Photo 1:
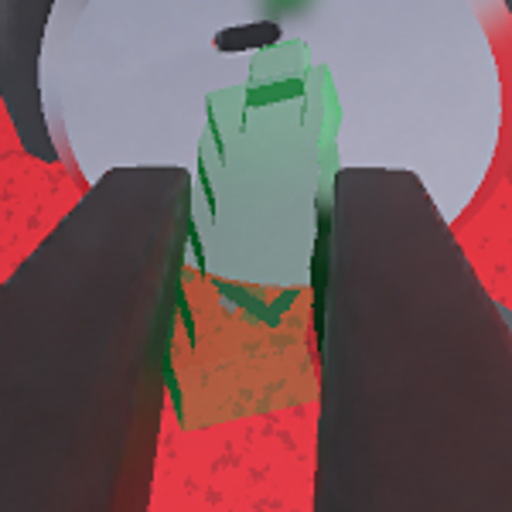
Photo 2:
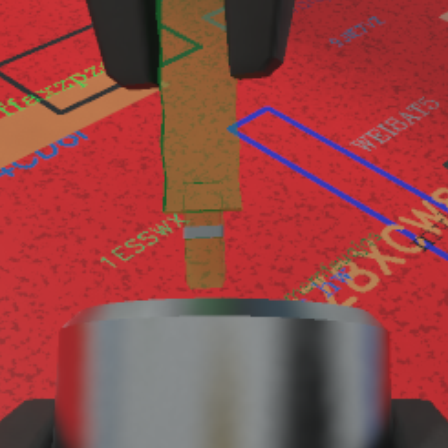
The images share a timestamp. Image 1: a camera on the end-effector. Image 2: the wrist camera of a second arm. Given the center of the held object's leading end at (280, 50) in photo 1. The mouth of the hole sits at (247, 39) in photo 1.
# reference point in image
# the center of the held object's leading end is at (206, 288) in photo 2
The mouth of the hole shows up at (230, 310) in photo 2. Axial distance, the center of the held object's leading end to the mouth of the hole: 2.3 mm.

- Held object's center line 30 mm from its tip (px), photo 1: (254, 284)
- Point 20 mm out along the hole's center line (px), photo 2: (233, 123)
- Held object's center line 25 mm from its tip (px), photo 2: (197, 53)
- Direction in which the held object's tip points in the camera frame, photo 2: [0.05, 0.98, -0.17]
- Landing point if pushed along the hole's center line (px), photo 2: (205, 310)
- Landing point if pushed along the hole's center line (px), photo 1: (282, 32)

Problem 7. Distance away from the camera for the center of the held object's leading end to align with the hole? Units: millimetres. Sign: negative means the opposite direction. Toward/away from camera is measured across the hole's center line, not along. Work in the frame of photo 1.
1

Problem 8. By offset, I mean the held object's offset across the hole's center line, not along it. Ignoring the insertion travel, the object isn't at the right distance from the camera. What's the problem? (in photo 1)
It's too close to the camera.

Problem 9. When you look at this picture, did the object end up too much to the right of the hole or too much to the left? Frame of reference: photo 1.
right

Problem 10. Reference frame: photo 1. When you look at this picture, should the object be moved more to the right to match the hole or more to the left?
left

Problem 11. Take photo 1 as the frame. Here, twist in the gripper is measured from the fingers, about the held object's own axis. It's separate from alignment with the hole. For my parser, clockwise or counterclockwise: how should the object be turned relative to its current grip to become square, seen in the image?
clockwise

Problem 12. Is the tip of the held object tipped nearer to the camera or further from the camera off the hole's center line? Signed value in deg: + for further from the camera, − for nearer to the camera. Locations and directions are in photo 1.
7.6

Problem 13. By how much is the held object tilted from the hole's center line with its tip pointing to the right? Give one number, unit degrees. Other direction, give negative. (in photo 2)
3.4

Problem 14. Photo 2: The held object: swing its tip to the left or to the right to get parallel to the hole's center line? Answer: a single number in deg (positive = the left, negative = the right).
3.4
